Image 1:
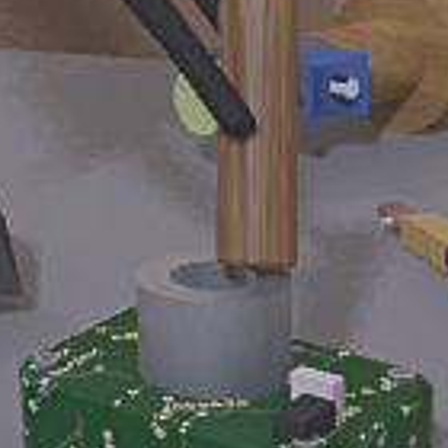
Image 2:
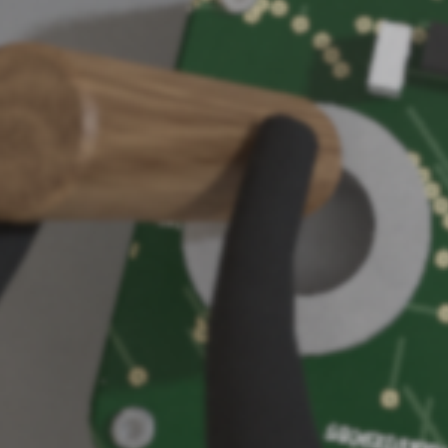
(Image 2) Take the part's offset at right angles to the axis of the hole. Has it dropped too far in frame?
No

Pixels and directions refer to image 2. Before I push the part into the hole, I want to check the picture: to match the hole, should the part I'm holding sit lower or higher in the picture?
lower

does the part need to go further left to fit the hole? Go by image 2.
no

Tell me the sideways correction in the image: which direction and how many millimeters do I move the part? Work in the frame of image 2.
Right, 2 mm

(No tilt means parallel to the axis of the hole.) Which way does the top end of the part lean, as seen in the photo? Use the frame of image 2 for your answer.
Left

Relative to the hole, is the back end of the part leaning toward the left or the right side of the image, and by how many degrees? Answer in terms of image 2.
Toward the left side, 18 degrees

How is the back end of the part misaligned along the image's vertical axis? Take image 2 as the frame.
Tilted down

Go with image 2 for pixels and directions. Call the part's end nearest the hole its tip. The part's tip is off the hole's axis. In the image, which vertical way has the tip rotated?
Up
